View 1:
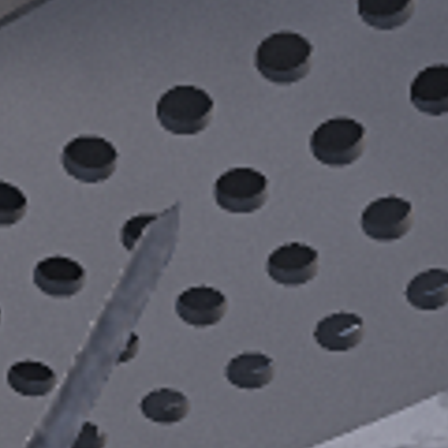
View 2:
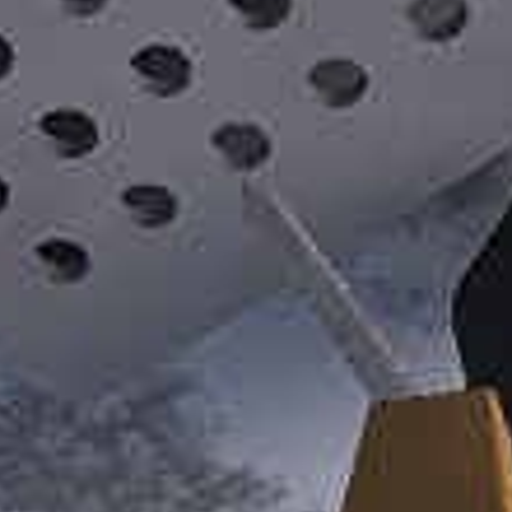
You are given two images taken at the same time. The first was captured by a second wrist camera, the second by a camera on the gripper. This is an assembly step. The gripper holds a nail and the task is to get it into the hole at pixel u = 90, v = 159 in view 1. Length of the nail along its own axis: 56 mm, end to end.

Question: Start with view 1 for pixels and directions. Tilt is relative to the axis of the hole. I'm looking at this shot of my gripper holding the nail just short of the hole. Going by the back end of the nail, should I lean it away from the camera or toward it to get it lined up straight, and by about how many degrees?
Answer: Toward the camera, 8.8°

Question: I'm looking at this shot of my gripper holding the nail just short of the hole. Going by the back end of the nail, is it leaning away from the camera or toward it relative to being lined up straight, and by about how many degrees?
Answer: Away from the camera, 8.8°

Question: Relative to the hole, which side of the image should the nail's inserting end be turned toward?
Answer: Left

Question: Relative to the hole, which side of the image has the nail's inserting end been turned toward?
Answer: Right

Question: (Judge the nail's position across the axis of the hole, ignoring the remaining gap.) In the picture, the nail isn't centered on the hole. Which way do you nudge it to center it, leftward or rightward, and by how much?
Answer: Leftward, 9.5 mm

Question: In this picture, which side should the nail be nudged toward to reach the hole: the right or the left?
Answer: It should be nudged toward the left.

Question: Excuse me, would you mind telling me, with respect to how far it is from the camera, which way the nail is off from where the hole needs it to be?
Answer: Too near the camera

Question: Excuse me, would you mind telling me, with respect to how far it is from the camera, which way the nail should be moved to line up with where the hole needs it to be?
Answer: Farther from the camera
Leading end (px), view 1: (178, 202)
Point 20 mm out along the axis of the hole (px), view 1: (72, 273)
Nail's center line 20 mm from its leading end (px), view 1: (103, 344)
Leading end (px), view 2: (243, 182)
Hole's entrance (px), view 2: (335, 83)
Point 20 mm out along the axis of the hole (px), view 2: (358, 218)
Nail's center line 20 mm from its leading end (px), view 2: (325, 296)
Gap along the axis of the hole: 10.7 mm
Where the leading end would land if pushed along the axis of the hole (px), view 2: (238, 112)
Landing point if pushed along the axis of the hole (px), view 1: (180, 144)

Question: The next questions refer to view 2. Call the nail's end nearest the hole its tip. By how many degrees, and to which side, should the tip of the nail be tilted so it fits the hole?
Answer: 17.4° to the right

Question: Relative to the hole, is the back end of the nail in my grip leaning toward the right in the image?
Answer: Yes

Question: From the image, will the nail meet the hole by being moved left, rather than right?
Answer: No

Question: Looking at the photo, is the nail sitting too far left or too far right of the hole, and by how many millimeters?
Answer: Too far left, 9.7 mm

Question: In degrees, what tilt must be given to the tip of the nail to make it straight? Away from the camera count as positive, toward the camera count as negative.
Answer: -7.6°

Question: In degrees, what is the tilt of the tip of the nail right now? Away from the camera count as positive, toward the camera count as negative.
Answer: +7.6°
